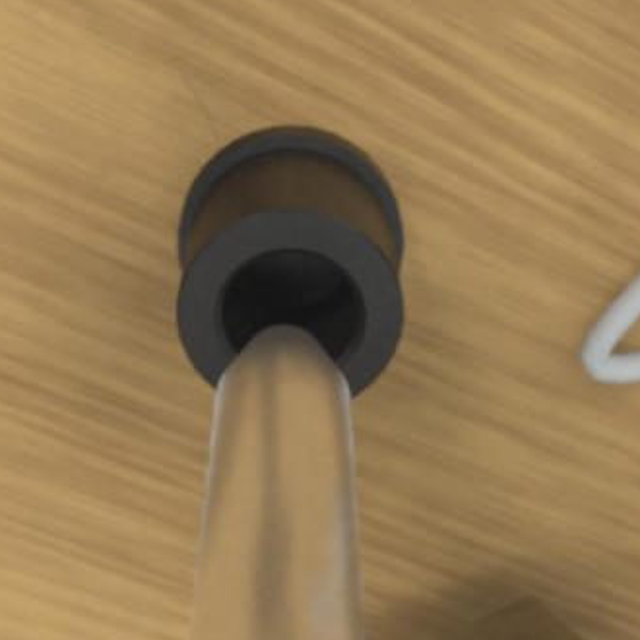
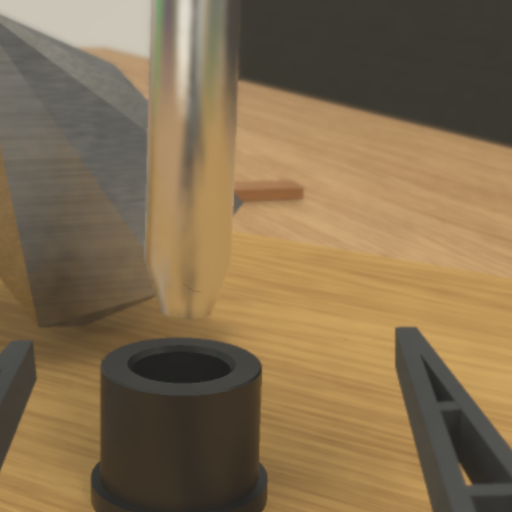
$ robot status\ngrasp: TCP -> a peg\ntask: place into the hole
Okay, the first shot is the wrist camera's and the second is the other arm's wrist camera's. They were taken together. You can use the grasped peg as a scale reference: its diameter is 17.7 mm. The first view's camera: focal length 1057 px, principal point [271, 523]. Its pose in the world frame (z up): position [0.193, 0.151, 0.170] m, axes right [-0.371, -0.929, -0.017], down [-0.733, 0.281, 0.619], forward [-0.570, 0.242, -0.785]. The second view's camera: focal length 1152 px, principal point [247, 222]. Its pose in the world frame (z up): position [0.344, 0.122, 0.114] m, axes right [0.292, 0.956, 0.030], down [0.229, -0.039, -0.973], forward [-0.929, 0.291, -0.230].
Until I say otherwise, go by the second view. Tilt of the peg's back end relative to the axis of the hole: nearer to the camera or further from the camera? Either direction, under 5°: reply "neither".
neither
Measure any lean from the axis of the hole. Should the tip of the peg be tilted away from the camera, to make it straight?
Yes
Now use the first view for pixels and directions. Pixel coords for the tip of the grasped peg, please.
[284, 359]
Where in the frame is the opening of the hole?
[289, 320]
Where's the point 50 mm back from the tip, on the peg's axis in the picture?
[277, 620]
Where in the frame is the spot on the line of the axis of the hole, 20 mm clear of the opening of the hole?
[289, 391]
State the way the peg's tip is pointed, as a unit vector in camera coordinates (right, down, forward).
[0.02, -0.66, 0.75]
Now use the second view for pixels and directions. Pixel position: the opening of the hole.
[181, 363]
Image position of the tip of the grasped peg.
[186, 311]
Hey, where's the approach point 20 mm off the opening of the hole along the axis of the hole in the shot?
[183, 270]
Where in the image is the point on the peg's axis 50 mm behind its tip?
[194, 65]
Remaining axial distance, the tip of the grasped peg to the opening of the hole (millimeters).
11 mm
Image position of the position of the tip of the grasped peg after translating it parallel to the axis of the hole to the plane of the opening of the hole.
[185, 363]
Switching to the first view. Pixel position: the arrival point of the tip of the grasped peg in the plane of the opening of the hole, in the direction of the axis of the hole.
[284, 321]
